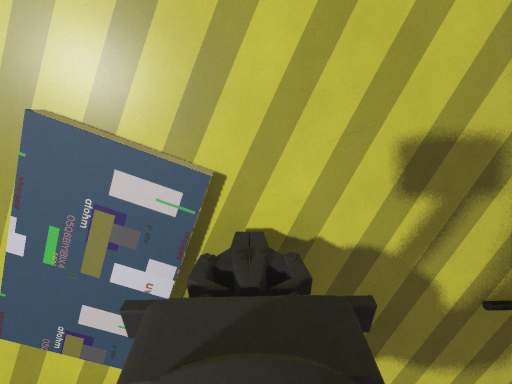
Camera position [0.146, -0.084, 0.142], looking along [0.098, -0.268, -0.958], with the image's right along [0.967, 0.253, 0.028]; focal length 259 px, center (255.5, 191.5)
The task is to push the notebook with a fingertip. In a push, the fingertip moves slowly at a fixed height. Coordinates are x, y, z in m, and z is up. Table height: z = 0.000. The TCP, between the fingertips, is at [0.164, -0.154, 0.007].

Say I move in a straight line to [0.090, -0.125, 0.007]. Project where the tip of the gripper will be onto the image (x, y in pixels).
[123, 165]

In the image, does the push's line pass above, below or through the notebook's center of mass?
Above it

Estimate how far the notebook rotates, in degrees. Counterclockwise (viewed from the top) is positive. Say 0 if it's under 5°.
32
